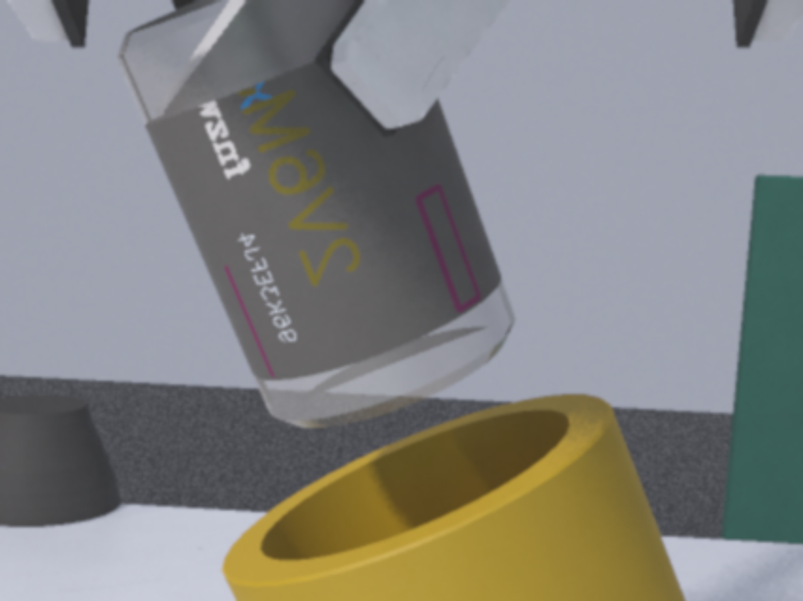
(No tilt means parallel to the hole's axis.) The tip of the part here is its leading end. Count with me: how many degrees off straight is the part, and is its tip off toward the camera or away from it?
6 degrees, away from the camera.

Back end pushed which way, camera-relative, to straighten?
Away from the camera.

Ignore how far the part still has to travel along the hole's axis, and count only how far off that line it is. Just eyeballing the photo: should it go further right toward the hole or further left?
It should go further left.

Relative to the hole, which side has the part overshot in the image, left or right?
Right

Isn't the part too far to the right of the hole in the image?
Yes
